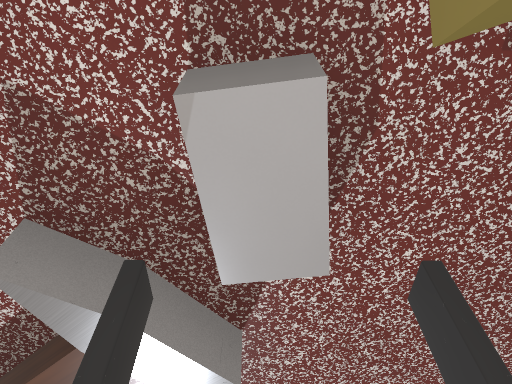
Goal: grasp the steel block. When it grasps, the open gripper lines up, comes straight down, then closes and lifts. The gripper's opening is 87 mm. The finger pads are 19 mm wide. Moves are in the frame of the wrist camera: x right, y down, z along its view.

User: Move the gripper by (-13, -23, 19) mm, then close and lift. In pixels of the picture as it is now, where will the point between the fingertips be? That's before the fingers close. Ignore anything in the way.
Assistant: (244, 206)

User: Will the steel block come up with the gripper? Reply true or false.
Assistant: true

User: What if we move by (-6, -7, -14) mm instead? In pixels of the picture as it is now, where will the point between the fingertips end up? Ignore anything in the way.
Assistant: (266, 267)

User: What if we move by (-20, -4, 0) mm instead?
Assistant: (222, 269)
